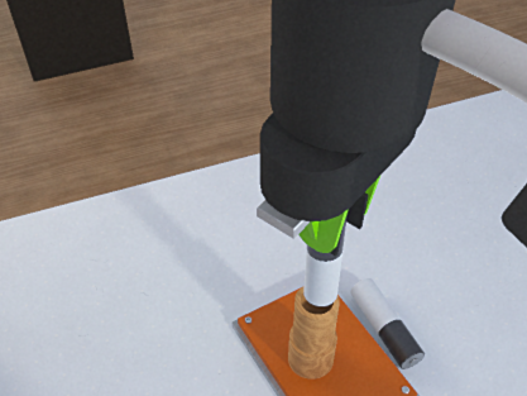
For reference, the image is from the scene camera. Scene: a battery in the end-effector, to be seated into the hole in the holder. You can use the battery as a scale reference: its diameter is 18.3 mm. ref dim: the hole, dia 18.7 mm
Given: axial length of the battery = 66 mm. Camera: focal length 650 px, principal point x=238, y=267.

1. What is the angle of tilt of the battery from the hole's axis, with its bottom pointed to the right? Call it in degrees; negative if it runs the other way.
0.7
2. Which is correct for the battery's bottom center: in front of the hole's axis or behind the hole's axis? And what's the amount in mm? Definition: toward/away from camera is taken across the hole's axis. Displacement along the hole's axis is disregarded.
2 mm in front
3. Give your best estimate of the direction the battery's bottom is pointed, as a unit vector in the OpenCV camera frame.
[0.04, 0.64, 0.77]
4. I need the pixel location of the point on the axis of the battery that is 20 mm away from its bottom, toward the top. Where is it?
x=322, y=270
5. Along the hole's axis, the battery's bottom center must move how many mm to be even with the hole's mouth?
10 mm
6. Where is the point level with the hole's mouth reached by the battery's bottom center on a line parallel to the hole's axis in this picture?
x=319, y=303
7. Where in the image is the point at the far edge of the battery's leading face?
x=321, y=280
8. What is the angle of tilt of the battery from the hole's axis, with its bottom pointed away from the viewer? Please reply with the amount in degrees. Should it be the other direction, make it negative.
-1.9
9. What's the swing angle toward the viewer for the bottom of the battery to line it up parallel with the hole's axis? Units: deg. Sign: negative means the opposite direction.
-1.9
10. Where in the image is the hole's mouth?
x=317, y=300
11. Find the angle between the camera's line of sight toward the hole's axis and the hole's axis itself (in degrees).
35.0
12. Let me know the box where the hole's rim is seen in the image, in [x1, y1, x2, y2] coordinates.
[300, 287, 333, 314]
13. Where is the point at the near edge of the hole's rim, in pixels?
x=315, y=314
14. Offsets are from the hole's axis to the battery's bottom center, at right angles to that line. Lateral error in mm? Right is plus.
1 mm
